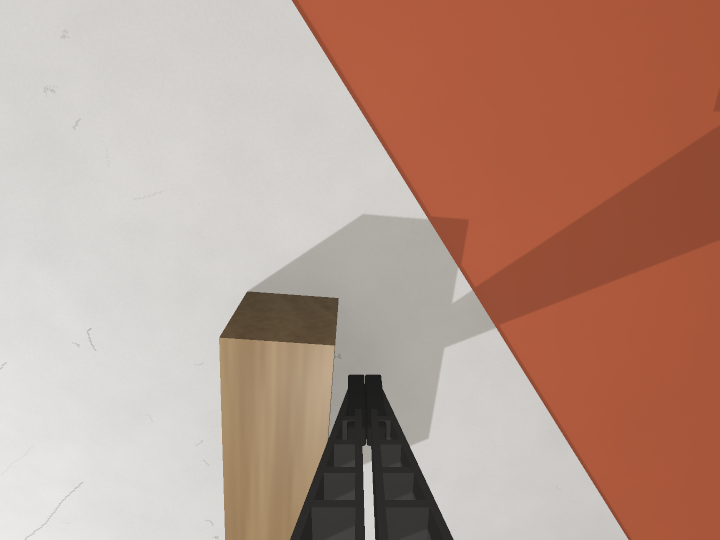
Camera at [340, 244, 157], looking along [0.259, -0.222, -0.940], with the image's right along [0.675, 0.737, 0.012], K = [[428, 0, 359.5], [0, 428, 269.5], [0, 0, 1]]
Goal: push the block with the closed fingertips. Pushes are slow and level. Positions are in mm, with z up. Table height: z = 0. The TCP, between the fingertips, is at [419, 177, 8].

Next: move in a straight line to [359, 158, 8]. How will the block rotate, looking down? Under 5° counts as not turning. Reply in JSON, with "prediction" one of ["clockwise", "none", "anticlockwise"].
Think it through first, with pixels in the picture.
The push goes from [364, 382] to [225, 313].
In the picture, it goes mostly left.
The center of mass is at [282, 423]. Projected to the push's height, it's at [287, 405].
The push's line passes above the center of mass.
Pushing left, above the center of mass, turns it counterclockwise.
Answer: {"prediction": "anticlockwise"}
